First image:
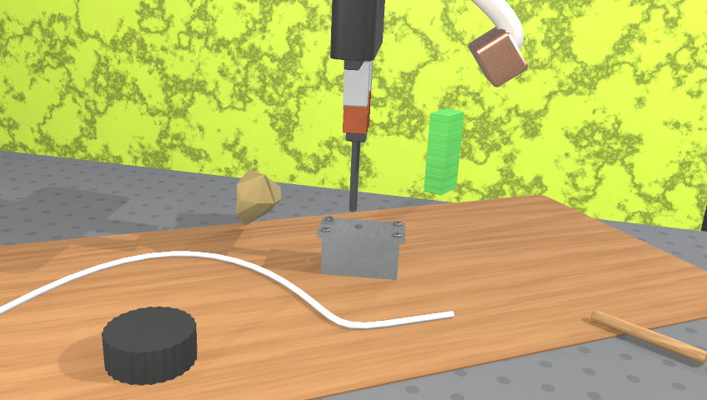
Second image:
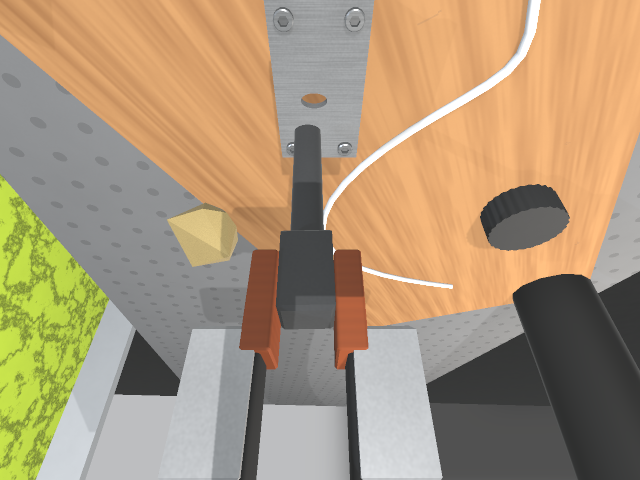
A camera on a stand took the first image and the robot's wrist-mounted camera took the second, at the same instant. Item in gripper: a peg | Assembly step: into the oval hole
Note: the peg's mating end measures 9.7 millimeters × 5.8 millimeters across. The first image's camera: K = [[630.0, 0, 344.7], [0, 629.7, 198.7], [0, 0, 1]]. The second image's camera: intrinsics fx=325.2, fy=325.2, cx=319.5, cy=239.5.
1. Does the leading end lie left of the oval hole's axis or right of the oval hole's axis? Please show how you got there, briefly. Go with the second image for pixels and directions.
Leading end at x=307, y=130, oval hole at x=314, y=101
Gap along the axis ≈ 11.6 mm
Pushed straight in, it lands at x=308, y=112
Its miss has a component of 5.4 px left
Scale that way ≈ 2.58 px/mm
Offset = 5.4 / 2.58 = 2.1 mm
So: left
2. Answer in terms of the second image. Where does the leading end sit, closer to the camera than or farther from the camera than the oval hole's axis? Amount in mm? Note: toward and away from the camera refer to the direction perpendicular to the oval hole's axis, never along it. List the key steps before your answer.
The second image: leading end at x=307, y=130, oval hole at x=314, y=101
The first image: leading end at x=352, y=209, oval hole at x=358, y=226
Let g be the gap along the axis, d the offset away from the second image's camera, and s the offset to the right in the second image
s ≈ -2.1 mm
In the second image it looks 10.2 mm out along the axis: 0.52 g + 0.85 d + 0.01 s = 10.2
In the first image it looks 11.8 mm out along the axis: 0.93 g + 0.04 d - 0.35 s = 11.8
Solving: g = 11.7 mm, d = 4.9 mm
So: 4.9 mm farther
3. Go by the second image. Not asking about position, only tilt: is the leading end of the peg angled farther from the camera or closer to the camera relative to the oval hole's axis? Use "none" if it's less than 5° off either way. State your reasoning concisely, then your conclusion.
If it were straight, the peg would be seen about 36° from end-on
It's seen about 36° from end-on
Its rear end leans 36 - 36 = 0°
So: none
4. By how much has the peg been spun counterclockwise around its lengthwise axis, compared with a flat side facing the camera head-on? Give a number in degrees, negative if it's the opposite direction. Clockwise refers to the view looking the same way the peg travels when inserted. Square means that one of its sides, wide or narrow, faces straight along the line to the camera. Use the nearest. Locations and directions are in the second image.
2
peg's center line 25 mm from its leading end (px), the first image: x=354, y=176
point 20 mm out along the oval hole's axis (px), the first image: x=359, y=200
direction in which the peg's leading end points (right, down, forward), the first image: [-0.04, 0.94, 0.33]
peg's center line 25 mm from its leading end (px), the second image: x=307, y=177
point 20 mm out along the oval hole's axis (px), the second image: x=313, y=133
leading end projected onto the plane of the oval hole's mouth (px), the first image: x=352, y=225
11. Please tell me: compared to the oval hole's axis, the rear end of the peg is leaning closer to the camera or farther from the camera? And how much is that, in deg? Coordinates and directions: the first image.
1° closer
